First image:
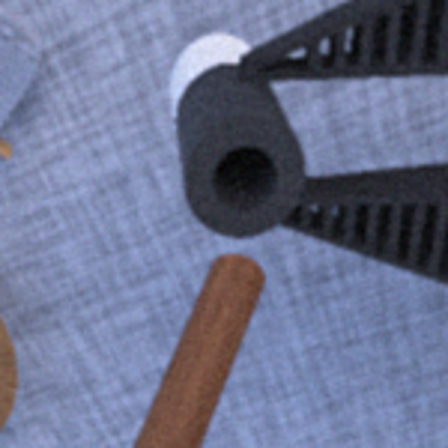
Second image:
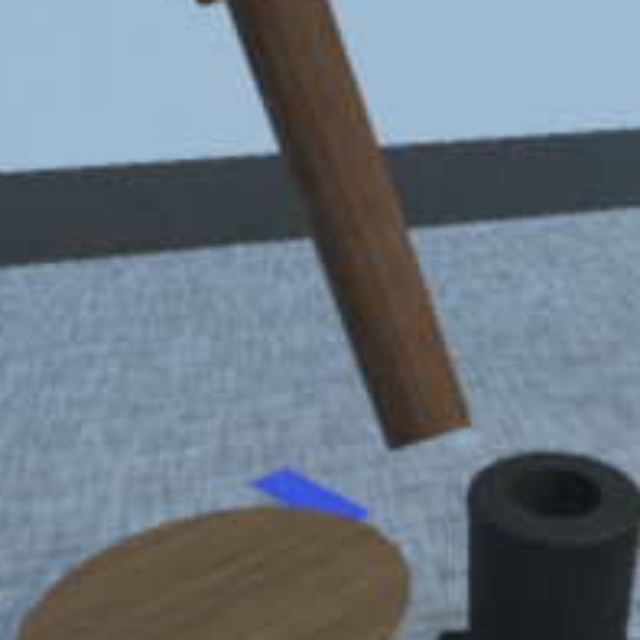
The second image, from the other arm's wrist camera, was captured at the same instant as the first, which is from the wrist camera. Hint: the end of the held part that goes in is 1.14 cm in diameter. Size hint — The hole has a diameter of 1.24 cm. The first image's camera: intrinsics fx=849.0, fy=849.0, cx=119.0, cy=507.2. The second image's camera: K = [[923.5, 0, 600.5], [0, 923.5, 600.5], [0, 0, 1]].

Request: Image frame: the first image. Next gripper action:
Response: Tilt the held part's back end 27.3° to the right and 17.1° toward the viewer, pivoting on its tip. Move the held part 6 mm to the right and 16 mm toward the viewer. Then guide it straight in.
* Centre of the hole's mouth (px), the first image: [244, 179]
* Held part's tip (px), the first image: [238, 274]
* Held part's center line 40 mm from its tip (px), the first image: [170, 437]
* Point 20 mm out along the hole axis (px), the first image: [256, 218]
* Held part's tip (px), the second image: [431, 438]
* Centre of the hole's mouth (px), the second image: [556, 492]
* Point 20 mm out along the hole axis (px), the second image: [566, 347]
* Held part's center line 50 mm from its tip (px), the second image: [285, 23]
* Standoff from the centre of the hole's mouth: 6 mm
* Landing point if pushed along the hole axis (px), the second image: [432, 477]
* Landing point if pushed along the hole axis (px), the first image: [235, 262]
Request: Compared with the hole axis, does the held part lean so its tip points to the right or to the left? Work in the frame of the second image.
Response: Right
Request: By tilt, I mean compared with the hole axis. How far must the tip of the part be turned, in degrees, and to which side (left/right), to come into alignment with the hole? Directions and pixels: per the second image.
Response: 19.8 degrees, left
